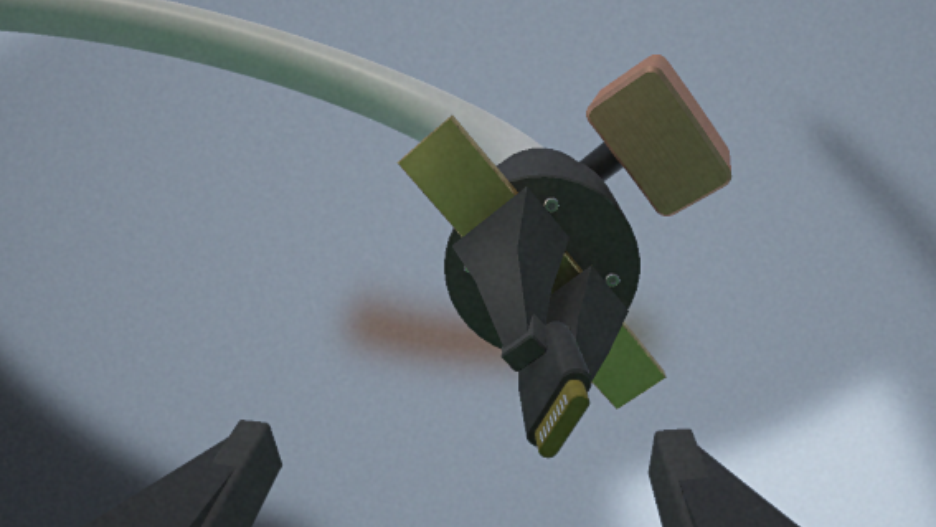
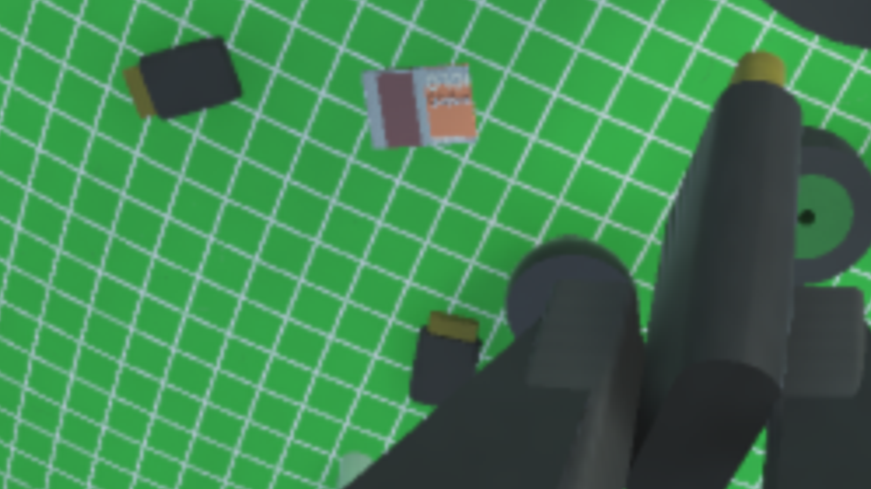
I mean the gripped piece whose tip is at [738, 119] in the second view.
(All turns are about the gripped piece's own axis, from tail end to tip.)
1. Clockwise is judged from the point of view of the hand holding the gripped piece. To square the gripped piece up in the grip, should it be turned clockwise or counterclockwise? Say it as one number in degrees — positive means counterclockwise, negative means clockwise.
22
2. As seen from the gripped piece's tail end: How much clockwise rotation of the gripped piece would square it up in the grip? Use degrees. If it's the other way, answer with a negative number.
-22
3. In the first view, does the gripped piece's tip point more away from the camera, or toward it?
toward
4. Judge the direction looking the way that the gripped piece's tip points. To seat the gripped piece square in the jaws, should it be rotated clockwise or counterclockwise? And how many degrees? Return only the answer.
22° counterclockwise
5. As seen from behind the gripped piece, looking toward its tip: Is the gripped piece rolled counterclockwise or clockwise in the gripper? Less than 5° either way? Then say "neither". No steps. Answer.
clockwise
